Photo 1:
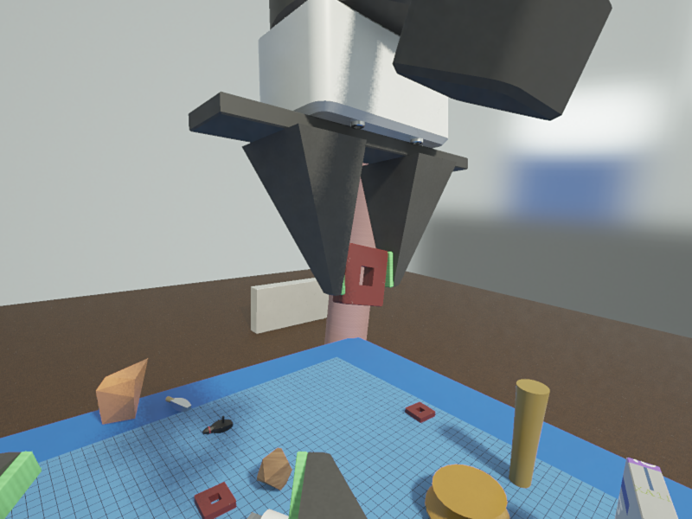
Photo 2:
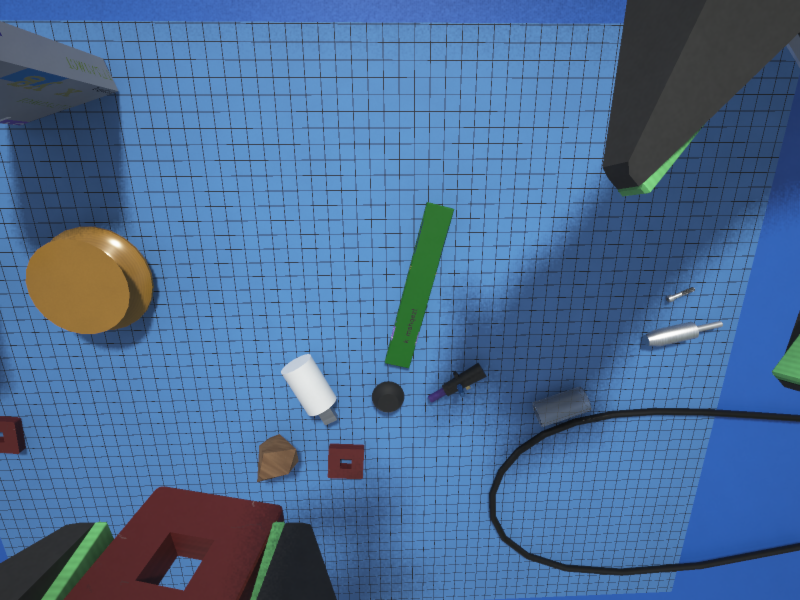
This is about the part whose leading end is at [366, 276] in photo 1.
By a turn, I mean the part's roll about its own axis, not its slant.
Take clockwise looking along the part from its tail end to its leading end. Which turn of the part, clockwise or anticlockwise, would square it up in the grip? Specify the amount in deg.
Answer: 10° clockwise

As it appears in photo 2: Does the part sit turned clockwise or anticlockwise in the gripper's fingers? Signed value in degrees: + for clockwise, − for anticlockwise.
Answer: 10
